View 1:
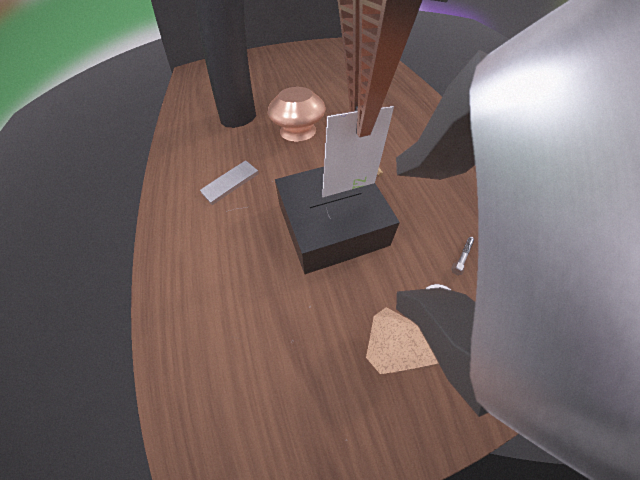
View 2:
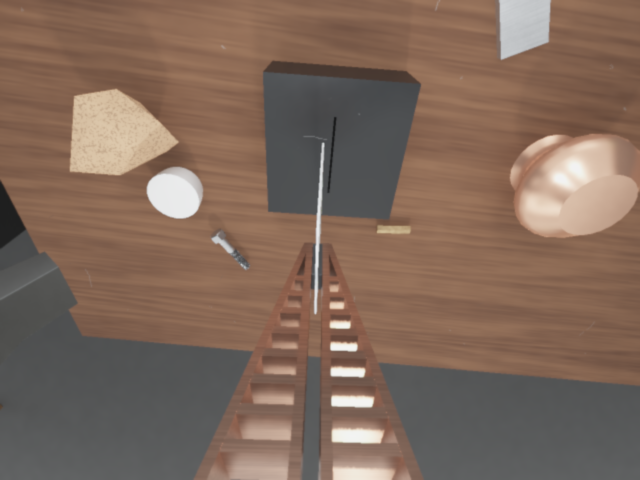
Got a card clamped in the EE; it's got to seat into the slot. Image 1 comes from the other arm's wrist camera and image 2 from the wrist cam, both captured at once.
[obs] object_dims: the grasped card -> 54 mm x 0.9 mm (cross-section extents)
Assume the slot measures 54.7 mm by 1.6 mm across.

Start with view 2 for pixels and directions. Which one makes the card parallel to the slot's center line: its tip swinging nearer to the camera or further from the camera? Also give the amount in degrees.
Further, 2°

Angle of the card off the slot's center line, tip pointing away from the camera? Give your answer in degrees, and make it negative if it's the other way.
-2

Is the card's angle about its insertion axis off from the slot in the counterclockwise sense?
Yes.

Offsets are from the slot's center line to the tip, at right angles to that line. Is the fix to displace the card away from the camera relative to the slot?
No

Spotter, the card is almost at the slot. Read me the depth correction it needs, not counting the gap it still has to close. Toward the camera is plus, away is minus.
+9.2 mm

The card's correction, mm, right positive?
6.7 mm

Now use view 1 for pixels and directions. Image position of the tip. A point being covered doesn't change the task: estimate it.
(349, 189)

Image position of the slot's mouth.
(336, 200)

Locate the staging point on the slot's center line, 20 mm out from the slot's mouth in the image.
(337, 186)

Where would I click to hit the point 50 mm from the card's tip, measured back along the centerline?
(356, 148)

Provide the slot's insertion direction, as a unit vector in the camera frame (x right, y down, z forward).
[0.01, 0.55, 0.84]

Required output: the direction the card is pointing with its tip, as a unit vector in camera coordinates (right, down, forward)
[-0.03, 0.54, 0.84]

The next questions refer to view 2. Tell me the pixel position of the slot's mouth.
(331, 157)

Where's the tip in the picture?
(321, 182)

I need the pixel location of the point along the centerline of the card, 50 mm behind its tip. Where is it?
(319, 227)

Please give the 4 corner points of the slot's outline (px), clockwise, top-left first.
(333, 118), (336, 118), (329, 192), (327, 192)

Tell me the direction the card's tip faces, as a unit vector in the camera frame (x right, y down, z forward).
[0.03, -0.63, 0.78]

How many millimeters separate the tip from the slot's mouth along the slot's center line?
18.2 mm

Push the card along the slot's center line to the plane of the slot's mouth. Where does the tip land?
(322, 170)

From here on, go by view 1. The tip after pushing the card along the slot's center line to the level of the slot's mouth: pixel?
(347, 202)
